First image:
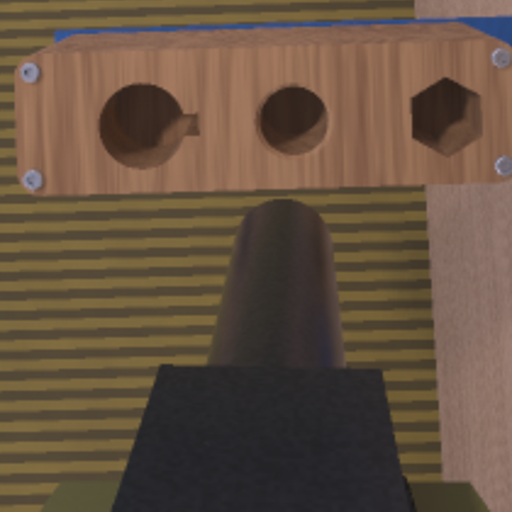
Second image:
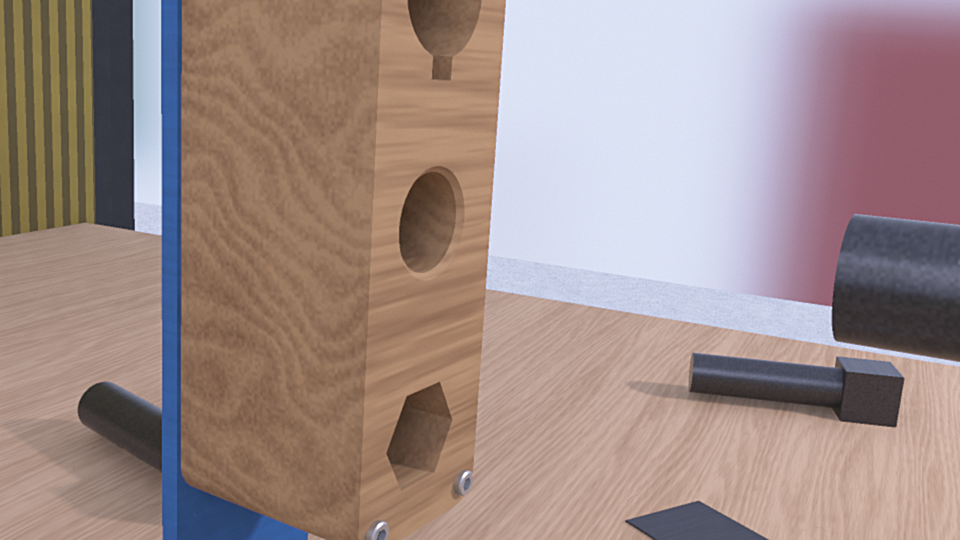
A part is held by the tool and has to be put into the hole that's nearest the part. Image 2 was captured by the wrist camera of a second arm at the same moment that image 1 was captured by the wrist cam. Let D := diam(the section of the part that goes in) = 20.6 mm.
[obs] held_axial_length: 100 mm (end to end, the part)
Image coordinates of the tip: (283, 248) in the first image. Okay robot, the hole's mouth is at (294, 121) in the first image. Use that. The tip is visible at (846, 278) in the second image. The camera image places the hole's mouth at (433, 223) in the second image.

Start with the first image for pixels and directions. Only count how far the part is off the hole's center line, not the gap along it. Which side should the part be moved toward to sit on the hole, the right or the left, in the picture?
right
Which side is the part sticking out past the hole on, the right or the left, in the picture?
left
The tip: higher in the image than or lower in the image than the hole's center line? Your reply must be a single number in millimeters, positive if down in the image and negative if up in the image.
7.1
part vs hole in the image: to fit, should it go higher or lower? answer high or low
high
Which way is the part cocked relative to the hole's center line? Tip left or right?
right
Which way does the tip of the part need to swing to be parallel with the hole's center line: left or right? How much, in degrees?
left, 2°
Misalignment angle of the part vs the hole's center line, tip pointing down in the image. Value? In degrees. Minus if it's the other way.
1
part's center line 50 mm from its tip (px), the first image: (276, 373)
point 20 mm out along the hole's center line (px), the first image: (295, 137)
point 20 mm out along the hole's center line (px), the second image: (515, 238)
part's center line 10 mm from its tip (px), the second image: (914, 287)
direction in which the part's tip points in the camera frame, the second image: [-0.86, -0.14, 0.50]
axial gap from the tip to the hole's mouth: 84.5 mm
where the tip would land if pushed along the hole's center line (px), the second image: (414, 205)
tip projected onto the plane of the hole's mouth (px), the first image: (280, 144)
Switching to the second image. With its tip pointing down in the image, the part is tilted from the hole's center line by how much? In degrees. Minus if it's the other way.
2
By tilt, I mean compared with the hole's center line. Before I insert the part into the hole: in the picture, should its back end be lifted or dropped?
Dropped
